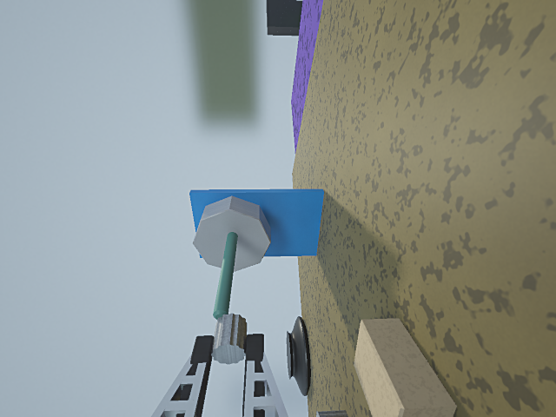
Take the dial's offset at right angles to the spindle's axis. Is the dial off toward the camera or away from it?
away

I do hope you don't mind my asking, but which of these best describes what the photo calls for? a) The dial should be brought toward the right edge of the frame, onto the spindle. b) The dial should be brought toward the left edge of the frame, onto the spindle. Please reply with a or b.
b

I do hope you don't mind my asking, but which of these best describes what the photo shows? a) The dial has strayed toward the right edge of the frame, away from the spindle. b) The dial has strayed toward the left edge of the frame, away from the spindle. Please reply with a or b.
a

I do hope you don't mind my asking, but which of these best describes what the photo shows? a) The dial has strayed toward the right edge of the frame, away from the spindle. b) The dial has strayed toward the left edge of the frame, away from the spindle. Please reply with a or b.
a
